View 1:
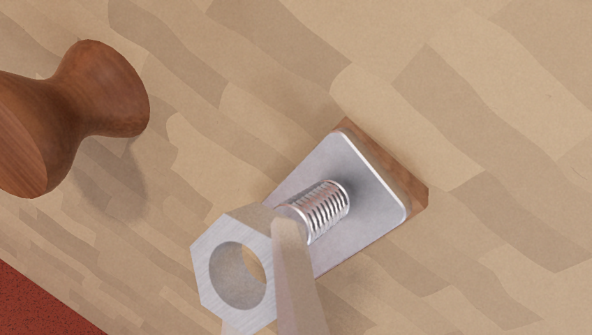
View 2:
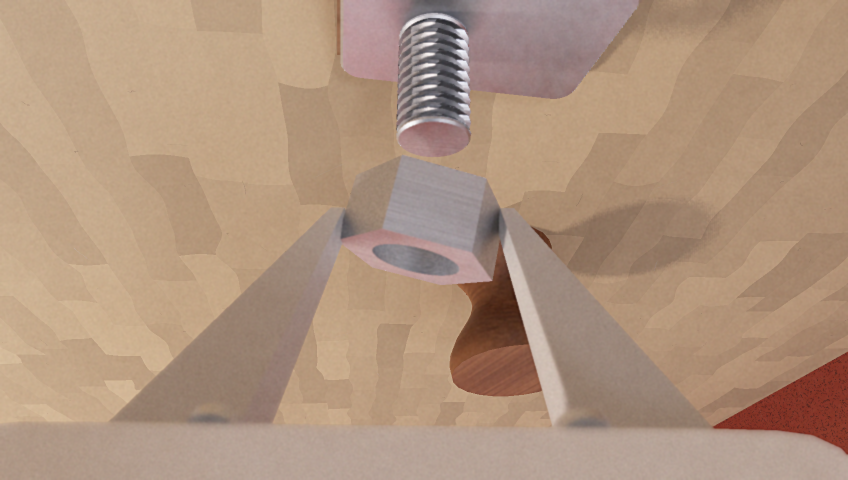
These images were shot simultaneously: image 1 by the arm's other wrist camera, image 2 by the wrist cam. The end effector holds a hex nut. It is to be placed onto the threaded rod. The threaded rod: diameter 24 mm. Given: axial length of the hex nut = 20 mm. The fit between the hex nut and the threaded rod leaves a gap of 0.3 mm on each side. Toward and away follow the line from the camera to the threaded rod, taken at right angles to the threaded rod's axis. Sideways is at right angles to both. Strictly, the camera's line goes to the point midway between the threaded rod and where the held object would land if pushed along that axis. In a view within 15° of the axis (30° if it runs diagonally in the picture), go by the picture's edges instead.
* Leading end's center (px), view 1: (267, 255)
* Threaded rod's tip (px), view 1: (288, 228)
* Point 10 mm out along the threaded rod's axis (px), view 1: (274, 237)
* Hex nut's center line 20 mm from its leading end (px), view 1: (236, 275)
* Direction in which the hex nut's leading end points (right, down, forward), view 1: [0.45, -0.12, 0.88]
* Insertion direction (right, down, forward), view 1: [0.57, -0.26, 0.78]
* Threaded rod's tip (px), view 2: (433, 140)
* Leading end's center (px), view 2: (431, 194)
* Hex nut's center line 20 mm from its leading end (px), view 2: (415, 259)
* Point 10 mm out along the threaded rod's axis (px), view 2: (433, 169)
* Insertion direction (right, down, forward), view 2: [0.01, -0.95, 0.31]
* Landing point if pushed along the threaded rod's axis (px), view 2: (431, 133)
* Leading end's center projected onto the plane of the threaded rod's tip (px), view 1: (295, 234)

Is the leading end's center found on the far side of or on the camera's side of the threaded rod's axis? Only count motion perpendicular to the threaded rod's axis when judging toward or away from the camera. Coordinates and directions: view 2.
Camera's side

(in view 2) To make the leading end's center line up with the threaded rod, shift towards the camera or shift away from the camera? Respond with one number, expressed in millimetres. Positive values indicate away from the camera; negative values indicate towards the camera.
4.3

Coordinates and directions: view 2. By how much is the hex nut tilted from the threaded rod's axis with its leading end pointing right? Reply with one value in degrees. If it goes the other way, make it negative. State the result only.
12

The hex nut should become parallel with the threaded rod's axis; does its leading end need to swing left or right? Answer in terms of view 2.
Left

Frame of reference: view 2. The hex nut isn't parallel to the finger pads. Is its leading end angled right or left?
Right

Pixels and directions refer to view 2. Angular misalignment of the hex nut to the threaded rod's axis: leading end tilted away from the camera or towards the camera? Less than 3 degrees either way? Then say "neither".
neither

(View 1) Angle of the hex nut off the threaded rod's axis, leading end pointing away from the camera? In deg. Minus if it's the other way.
12

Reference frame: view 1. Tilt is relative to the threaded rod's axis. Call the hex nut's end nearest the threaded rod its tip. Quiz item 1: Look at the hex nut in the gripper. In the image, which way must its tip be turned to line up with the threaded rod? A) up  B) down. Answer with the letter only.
A

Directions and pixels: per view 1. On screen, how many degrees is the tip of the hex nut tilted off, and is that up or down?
2°, down
